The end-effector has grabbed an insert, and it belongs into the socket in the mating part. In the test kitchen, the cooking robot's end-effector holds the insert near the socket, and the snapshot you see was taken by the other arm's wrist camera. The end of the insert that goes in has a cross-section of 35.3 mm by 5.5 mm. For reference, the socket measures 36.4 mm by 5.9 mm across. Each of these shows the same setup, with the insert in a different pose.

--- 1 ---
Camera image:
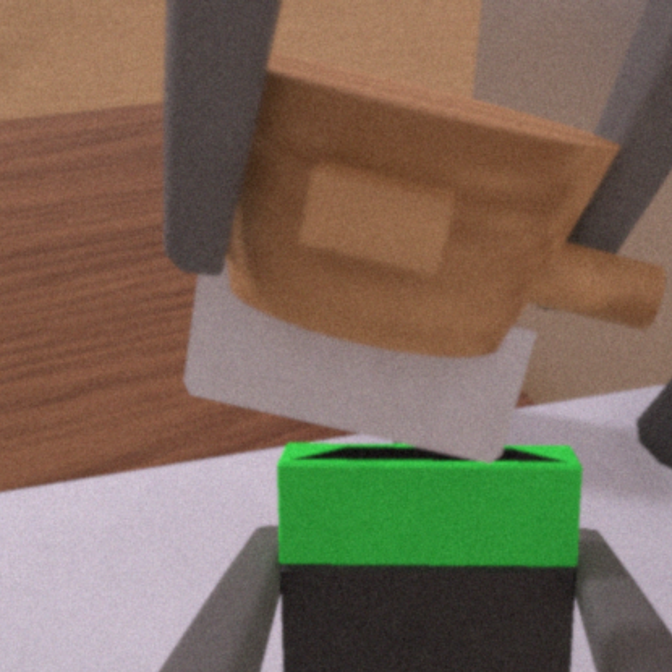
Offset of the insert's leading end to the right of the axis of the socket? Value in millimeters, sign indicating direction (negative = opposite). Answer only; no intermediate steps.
-10.3

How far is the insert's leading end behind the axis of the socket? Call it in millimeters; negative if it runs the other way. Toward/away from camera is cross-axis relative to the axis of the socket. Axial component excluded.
-16.4

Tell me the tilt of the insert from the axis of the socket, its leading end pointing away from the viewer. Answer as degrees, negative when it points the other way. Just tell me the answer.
8.9

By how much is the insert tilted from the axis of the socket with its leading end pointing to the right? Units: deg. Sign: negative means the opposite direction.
-11.9
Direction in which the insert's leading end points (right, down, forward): [-0.22, 0.90, 0.37]
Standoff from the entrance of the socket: 9.6 mm

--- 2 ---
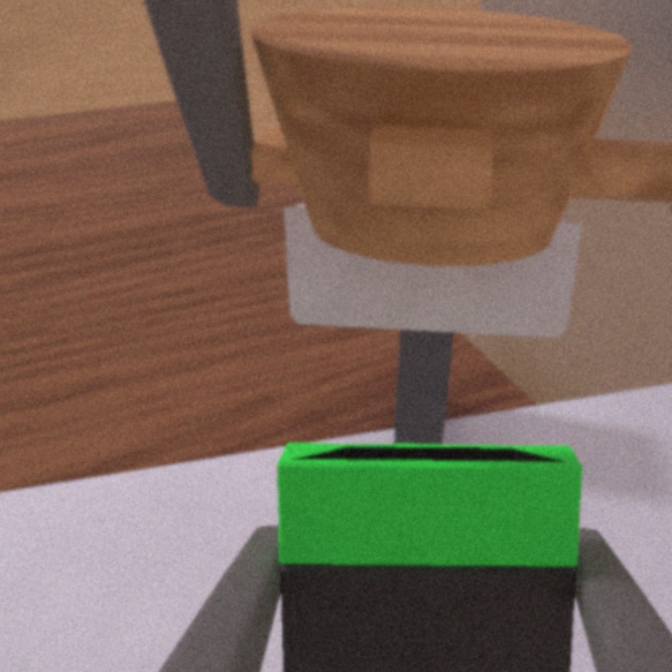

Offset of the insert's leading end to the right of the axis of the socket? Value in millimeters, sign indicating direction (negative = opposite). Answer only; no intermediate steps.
-0.4

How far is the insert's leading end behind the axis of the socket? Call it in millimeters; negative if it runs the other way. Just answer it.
2.3

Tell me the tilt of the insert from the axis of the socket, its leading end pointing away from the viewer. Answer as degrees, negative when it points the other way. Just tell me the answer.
20.0

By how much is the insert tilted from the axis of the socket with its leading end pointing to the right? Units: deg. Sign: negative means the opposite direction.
-1.5
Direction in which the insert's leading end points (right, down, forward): [-0.03, 0.83, 0.56]
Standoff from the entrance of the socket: 17.5 mm

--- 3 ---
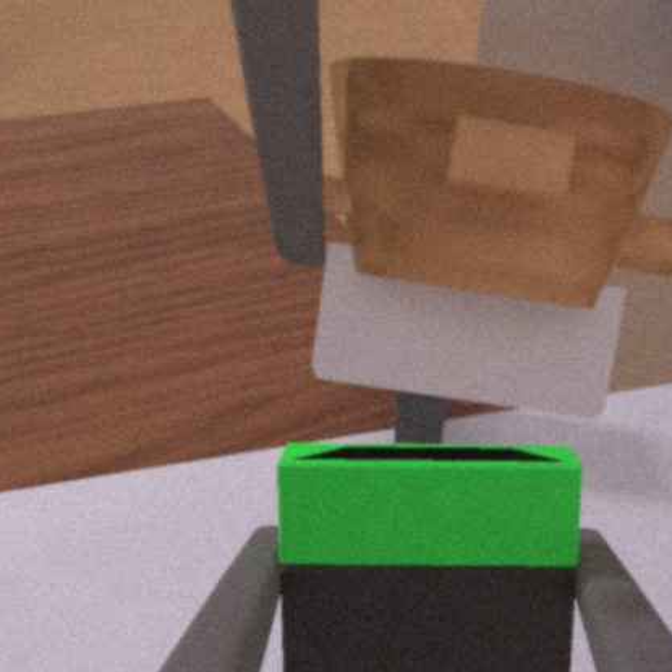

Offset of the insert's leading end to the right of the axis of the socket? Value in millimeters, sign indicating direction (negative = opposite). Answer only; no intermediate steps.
3.2

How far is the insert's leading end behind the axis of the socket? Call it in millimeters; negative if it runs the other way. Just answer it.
-7.7

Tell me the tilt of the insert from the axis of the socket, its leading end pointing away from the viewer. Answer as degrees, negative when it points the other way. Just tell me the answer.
-7.2

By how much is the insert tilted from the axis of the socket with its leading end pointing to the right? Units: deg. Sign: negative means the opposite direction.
-7.9
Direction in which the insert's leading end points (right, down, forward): [-0.15, 0.98, 0.12]
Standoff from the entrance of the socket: 10.1 mm

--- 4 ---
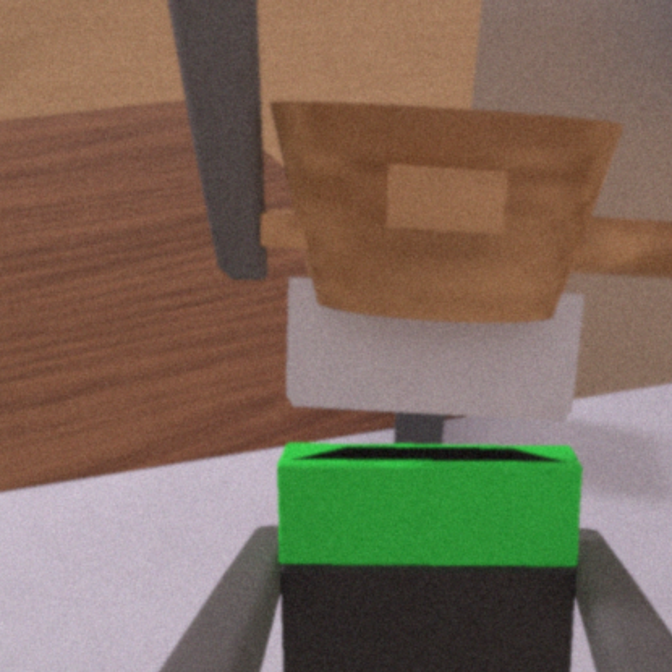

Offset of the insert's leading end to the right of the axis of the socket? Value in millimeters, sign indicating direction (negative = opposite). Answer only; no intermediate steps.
-0.2

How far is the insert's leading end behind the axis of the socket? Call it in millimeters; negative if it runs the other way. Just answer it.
-4.1

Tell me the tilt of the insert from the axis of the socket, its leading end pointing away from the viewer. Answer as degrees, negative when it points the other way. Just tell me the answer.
-0.1

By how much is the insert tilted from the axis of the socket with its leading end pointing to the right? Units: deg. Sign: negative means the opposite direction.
-2.7
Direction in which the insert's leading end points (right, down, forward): [-0.06, 0.97, 0.24]
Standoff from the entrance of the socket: 7.5 mm

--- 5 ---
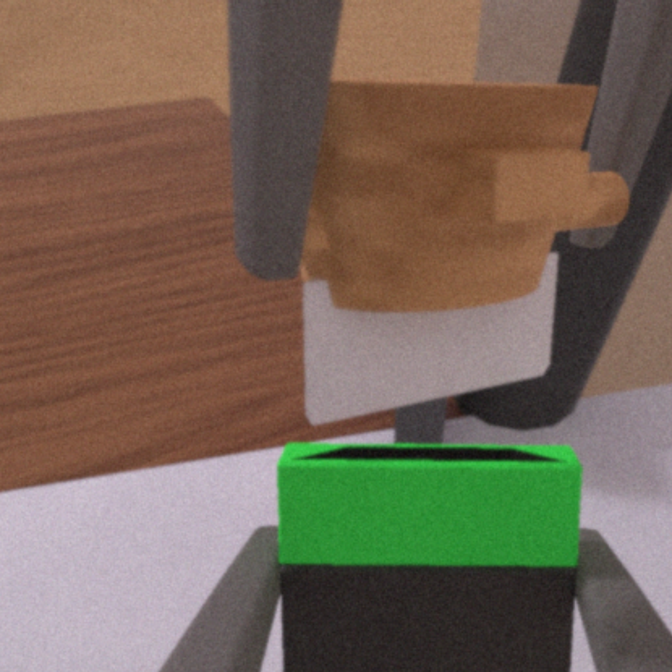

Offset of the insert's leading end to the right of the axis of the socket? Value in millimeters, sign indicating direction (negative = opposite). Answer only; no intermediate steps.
-0.7

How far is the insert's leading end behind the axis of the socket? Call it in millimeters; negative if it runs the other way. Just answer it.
-8.1

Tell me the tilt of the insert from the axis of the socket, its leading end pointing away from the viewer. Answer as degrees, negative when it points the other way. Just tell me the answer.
5.3

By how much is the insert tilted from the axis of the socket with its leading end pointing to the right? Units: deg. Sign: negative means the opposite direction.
-0.9
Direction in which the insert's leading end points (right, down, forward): [-0.03, 0.94, 0.33]
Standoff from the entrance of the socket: 10.6 mm

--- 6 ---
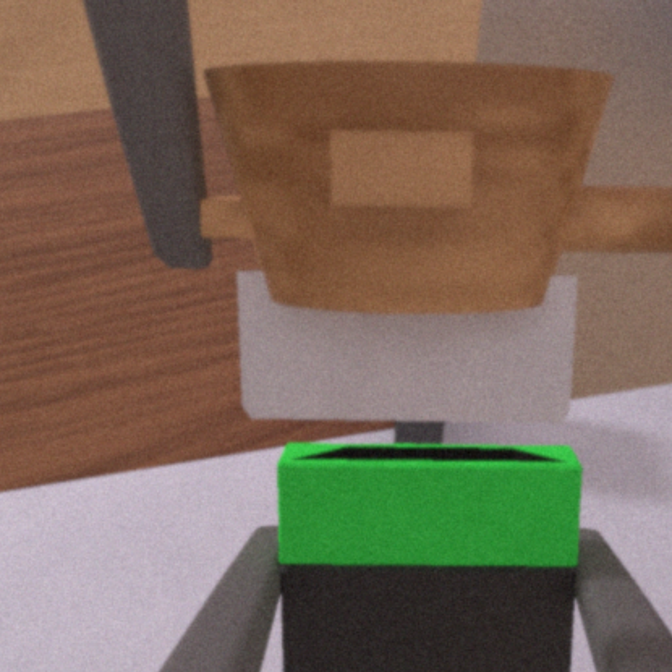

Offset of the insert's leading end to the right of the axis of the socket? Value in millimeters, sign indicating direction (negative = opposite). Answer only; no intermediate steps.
-2.8

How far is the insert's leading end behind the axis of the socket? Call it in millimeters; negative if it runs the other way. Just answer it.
-17.5

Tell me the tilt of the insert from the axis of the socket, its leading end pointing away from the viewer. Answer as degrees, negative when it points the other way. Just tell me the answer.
0.0

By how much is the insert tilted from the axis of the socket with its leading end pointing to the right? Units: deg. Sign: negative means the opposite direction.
0.0
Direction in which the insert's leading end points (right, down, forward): [-0.01, 0.97, 0.24]
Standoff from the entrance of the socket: 10.5 mm

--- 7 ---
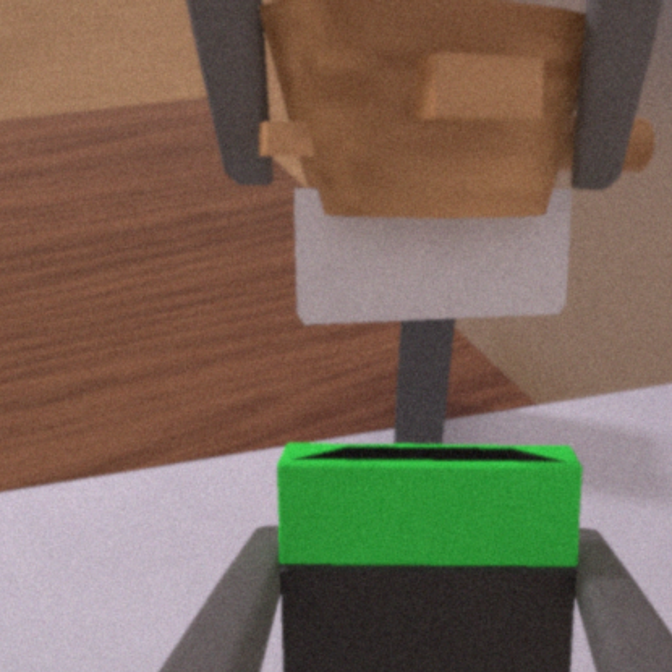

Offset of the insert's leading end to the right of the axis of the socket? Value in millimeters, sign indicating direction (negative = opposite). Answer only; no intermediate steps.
-0.1

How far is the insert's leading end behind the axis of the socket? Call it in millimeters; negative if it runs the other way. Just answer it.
0.1

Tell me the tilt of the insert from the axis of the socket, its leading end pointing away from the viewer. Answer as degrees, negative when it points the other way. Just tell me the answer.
-0.1

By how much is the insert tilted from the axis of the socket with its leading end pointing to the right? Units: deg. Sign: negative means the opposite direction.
0.0
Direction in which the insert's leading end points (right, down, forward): [-0.01, 0.97, 0.24]
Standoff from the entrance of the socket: 18.6 mm

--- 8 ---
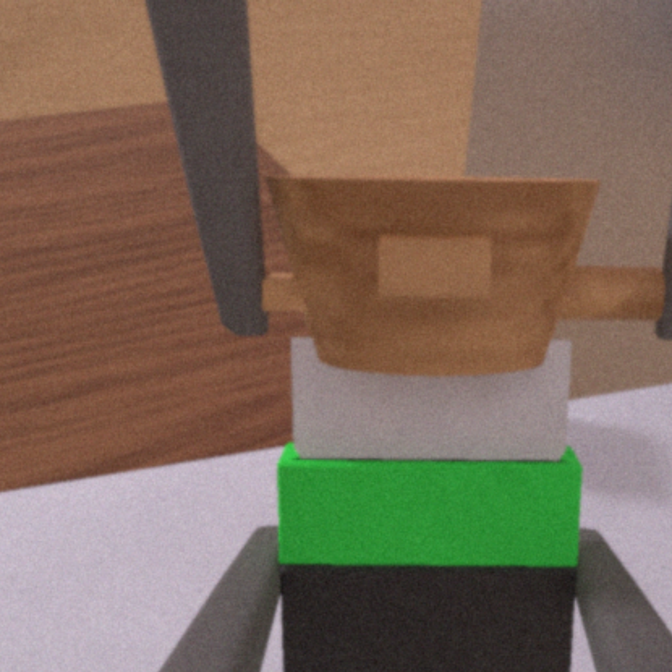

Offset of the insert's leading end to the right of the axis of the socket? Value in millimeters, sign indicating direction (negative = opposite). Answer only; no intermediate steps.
0.0

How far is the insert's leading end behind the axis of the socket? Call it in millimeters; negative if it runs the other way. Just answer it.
0.0

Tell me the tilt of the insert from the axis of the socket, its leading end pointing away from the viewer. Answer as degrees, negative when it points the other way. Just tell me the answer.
0.0

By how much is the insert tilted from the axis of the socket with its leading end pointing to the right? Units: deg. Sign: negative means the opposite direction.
0.0
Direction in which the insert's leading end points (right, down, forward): [-0.01, 0.97, 0.24]
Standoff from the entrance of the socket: 0.2 mm
